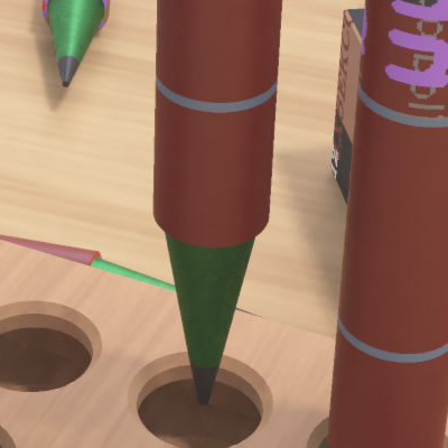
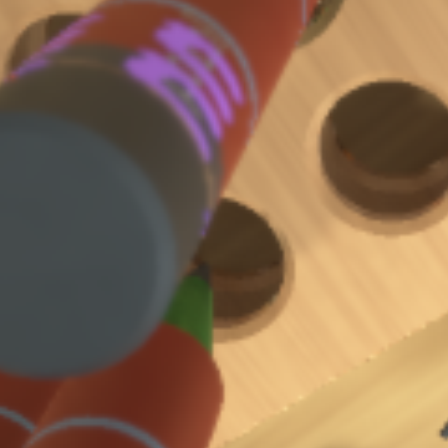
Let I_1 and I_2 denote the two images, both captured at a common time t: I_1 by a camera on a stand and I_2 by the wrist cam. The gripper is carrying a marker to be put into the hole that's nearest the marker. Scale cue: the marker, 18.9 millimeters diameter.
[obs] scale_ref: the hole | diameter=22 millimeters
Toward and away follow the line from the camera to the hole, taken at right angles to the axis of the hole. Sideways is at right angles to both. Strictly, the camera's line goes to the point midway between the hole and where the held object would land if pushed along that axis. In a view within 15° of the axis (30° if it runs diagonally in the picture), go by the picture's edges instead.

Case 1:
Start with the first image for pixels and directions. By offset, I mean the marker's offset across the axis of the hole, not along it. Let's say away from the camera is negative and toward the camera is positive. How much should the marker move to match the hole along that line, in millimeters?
-0.8 mm
